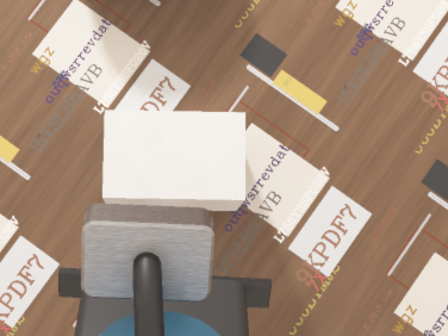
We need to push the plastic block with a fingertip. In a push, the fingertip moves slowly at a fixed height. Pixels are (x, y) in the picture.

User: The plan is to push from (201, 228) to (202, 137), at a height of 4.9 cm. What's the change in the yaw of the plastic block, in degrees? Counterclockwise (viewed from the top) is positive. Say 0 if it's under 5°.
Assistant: 39
